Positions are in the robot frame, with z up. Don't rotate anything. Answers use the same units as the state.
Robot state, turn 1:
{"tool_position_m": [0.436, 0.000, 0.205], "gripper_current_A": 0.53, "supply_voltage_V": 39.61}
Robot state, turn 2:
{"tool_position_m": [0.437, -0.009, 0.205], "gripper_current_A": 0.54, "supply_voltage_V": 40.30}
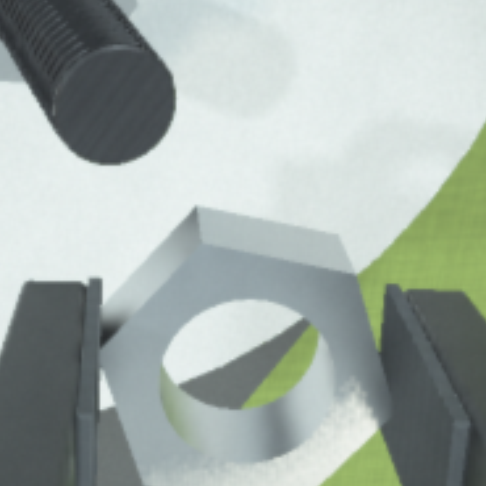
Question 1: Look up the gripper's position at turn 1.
[0.436, 0.000, 0.205]
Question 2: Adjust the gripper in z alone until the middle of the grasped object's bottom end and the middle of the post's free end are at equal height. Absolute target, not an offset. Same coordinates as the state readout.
[0.437, -0.009, 0.177]
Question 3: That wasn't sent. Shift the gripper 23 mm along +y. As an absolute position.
[0.437, 0.014, 0.205]
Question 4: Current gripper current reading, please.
0.54 A
